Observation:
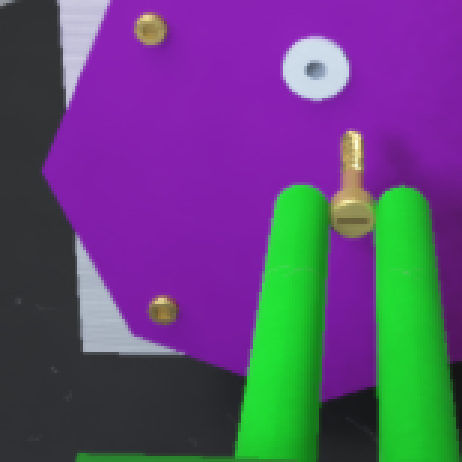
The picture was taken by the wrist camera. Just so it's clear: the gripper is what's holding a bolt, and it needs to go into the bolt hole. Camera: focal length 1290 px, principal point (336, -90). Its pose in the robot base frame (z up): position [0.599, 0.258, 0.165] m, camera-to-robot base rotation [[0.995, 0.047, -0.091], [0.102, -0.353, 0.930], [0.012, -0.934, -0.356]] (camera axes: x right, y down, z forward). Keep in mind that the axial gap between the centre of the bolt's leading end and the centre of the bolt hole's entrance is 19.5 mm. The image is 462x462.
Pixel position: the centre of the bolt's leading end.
(351, 140)
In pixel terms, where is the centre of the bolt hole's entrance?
(316, 70)
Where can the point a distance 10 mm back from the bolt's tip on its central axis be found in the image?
(352, 182)
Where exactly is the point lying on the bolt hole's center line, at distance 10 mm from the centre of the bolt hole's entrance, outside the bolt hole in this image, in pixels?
(313, 104)
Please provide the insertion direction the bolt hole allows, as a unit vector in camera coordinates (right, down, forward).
[0.02, -0.36, 0.93]
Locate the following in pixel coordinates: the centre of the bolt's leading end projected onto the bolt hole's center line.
(310, 139)
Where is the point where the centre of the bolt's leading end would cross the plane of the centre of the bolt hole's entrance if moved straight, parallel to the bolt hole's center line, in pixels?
(353, 71)
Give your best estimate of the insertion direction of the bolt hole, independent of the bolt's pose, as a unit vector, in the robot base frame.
[-0.08, 1.00, 0.00]
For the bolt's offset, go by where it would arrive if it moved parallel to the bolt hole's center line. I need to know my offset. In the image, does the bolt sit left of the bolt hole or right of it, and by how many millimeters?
Right of it, 5.5 mm
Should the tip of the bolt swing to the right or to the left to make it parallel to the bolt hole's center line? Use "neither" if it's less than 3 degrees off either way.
neither
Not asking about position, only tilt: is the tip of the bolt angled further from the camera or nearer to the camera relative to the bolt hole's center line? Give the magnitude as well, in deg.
1 degree nearer
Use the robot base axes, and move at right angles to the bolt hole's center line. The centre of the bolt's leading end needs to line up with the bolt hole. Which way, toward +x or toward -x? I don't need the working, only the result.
-x
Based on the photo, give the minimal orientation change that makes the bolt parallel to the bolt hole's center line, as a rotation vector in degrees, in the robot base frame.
[-1, 0, -1]
